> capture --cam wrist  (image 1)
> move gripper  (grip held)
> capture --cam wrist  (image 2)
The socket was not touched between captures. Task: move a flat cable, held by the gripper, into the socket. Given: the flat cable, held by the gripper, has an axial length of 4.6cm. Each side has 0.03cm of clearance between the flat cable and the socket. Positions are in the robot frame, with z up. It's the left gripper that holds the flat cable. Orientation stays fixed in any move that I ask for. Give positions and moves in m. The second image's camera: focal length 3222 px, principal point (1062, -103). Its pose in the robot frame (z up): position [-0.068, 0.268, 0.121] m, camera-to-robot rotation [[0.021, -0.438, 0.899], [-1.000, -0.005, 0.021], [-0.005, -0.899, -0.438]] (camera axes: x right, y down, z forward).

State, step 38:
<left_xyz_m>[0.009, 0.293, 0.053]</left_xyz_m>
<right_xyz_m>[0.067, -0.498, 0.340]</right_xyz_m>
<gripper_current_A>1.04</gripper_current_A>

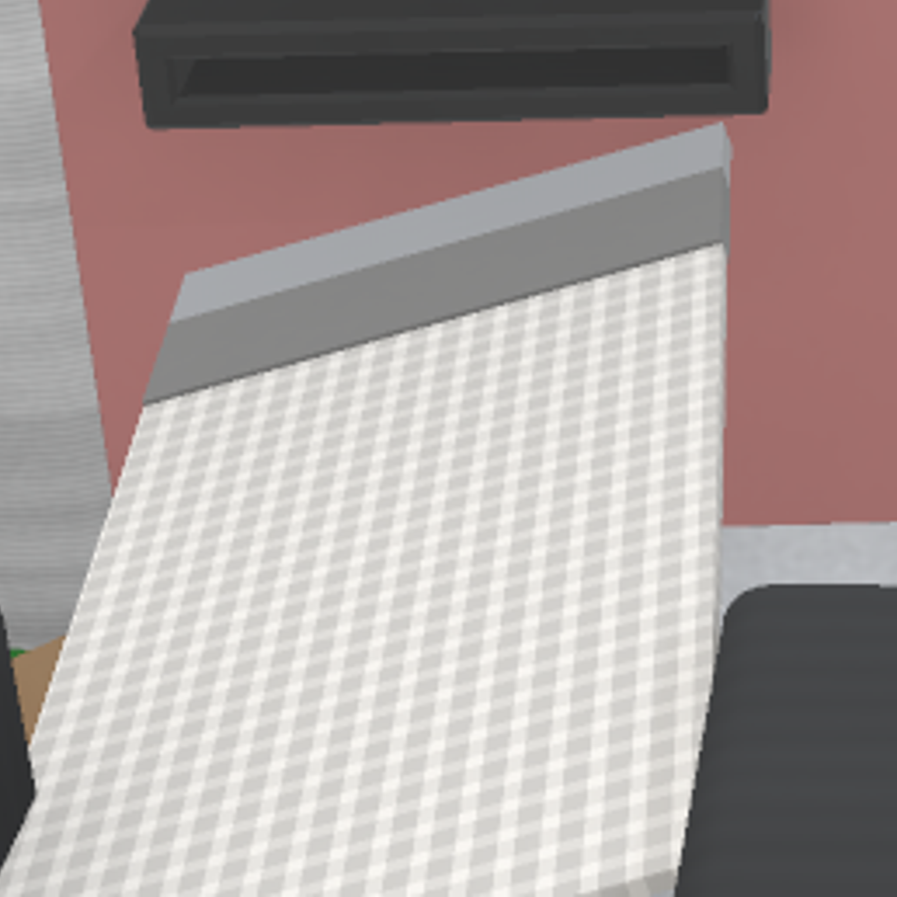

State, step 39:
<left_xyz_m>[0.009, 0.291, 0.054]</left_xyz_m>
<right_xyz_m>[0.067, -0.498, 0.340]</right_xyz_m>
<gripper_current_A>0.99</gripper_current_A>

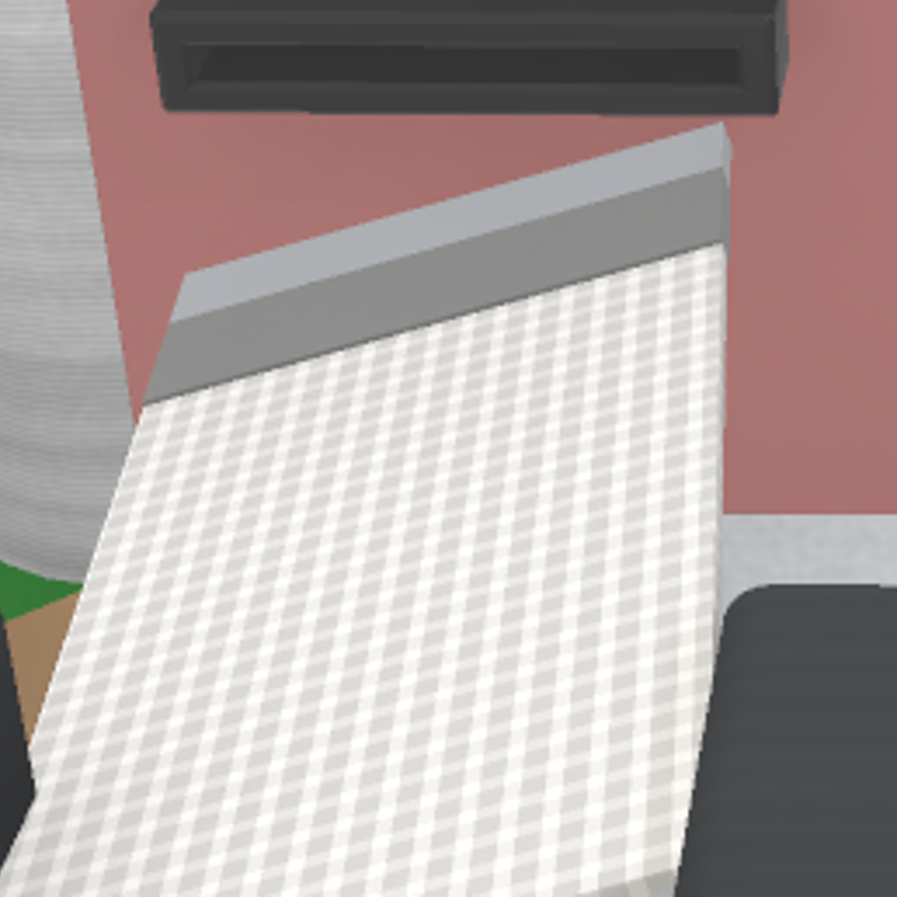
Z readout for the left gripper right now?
0.054

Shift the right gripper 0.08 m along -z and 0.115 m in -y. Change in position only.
[0.000, -0.115, -0.080]

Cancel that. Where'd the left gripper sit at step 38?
[0.009, 0.293, 0.053]

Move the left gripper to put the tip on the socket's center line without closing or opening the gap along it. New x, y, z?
[0.009, 0.292, 0.056]
